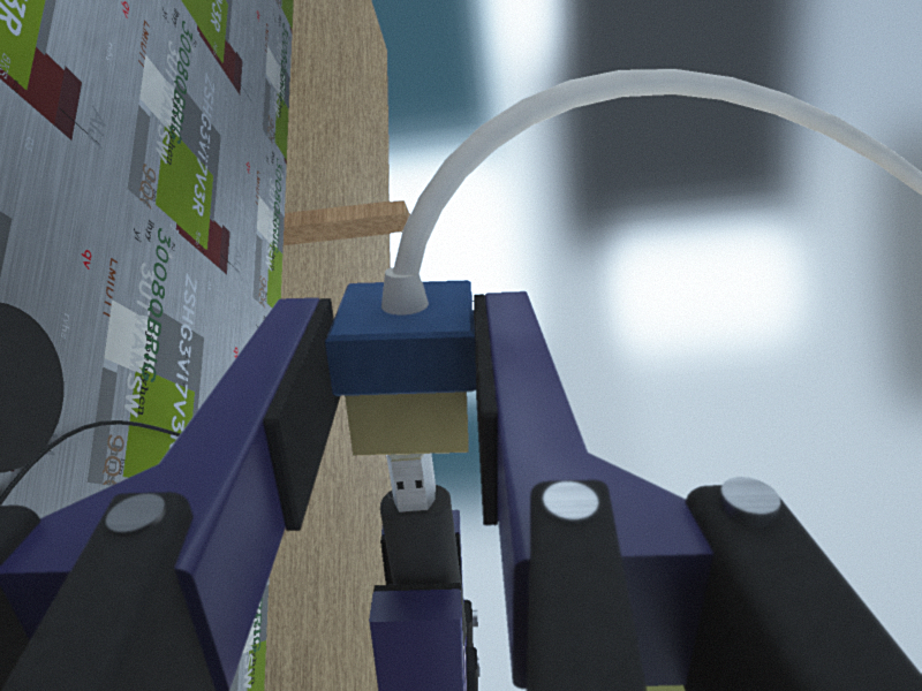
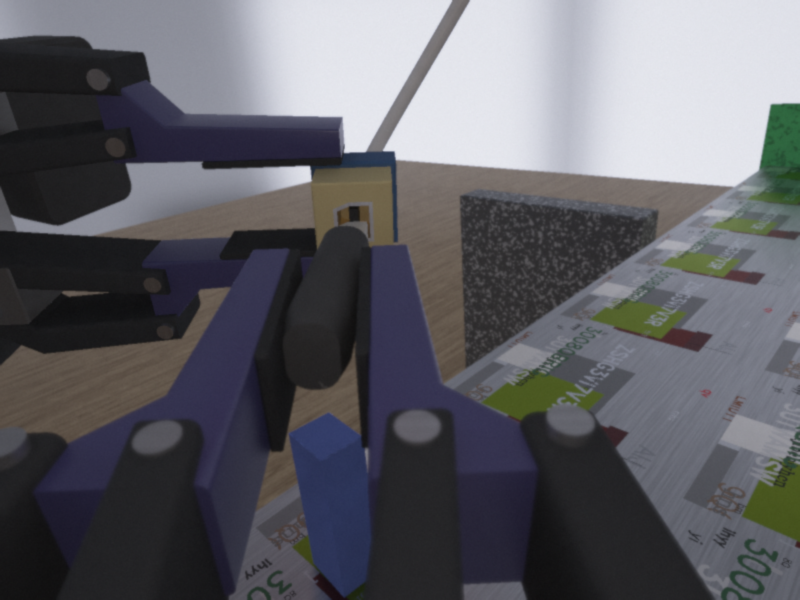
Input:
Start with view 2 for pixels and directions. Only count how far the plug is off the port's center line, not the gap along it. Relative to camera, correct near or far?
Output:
Near
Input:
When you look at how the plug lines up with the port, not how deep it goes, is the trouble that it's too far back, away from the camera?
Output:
Yes
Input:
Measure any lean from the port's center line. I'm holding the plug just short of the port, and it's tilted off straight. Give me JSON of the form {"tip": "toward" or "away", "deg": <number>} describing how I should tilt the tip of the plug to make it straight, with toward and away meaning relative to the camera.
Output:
{"tip": "toward", "deg": 3}
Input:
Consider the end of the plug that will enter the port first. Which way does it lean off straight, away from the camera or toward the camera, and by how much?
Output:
Away from the camera, 3°
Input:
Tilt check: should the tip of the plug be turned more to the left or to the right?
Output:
left
